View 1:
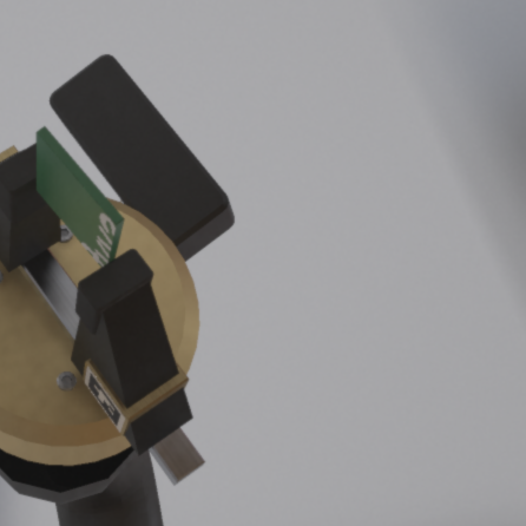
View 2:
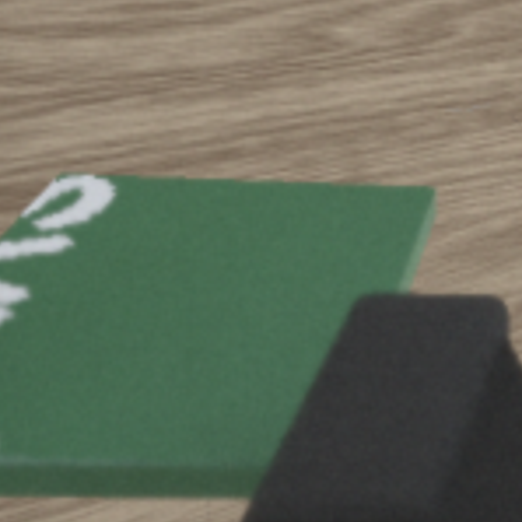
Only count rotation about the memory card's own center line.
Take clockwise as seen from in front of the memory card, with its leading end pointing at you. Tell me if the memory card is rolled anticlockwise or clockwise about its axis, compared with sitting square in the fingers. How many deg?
anticlockwise, 4.0 degrees
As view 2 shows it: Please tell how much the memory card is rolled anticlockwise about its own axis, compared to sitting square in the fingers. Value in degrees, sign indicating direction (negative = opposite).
-4.0
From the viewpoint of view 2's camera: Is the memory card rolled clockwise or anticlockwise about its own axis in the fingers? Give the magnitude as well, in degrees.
clockwise, 4.0 degrees
